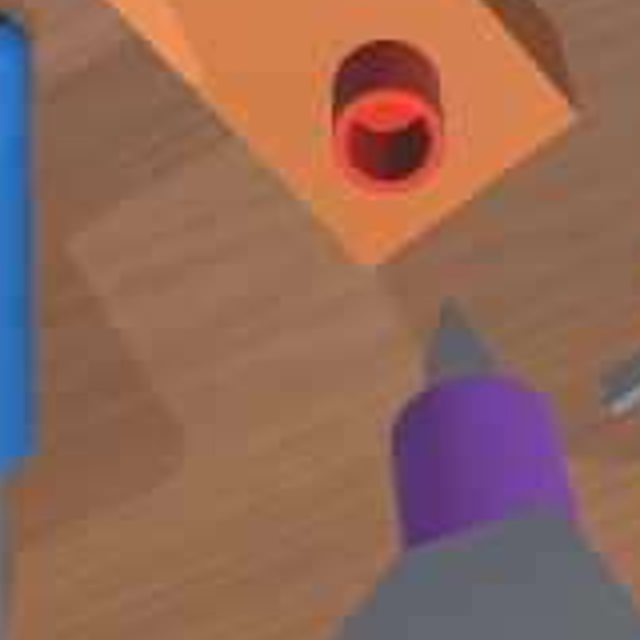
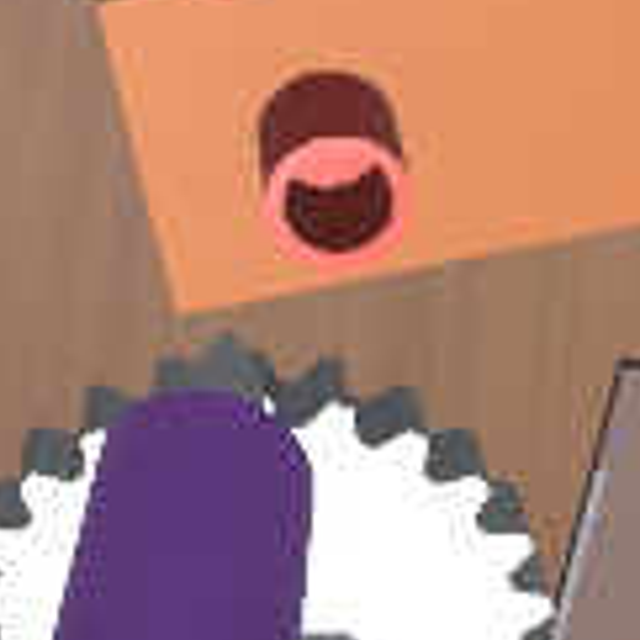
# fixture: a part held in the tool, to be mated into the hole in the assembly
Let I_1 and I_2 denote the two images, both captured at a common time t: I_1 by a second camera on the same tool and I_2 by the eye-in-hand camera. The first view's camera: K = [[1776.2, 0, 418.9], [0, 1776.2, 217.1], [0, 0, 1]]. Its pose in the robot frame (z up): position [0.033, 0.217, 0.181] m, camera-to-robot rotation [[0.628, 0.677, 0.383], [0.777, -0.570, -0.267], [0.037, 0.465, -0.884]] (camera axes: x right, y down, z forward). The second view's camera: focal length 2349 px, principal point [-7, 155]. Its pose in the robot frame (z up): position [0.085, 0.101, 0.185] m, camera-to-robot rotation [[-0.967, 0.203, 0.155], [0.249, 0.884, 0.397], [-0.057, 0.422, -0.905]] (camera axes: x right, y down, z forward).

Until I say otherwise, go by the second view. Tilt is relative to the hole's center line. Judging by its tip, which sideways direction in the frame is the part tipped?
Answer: Right

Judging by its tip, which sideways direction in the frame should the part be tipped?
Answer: Left
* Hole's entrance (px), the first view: [388, 142]
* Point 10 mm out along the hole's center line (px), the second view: [350, 269]
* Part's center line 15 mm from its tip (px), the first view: [469, 418]
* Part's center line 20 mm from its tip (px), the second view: [200, 508]
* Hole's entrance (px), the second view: [338, 203]
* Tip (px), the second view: [230, 334]
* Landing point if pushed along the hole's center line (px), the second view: [221, 216]
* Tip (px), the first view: [447, 303]
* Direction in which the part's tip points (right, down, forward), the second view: [0.17, -0.43, 0.89]
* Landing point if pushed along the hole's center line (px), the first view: [438, 209]
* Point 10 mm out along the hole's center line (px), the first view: [391, 192]

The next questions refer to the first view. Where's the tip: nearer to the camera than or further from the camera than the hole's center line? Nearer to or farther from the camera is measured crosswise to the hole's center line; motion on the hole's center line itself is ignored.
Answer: Further

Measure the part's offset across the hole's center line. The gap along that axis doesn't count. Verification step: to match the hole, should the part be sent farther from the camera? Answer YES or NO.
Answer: NO
